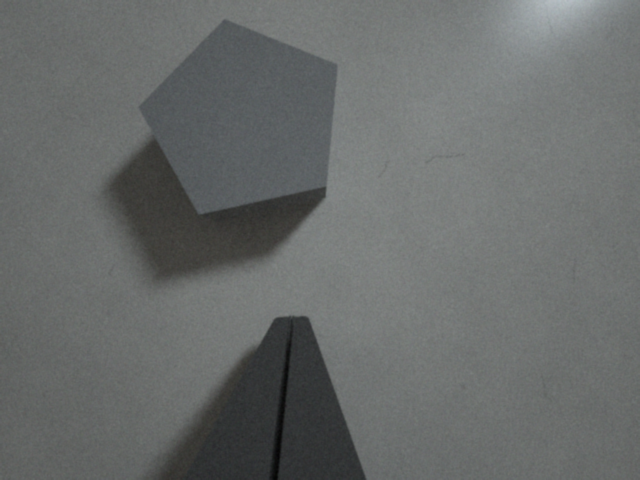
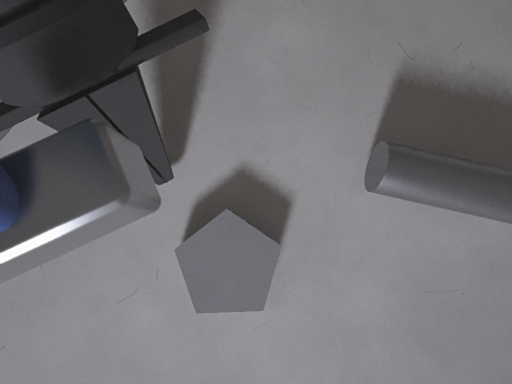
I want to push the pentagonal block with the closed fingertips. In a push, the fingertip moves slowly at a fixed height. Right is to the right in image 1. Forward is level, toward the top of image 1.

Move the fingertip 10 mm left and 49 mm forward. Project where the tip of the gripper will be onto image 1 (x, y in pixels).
(265, 182)

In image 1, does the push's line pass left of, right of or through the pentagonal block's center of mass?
Through it

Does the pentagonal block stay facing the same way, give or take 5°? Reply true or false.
true
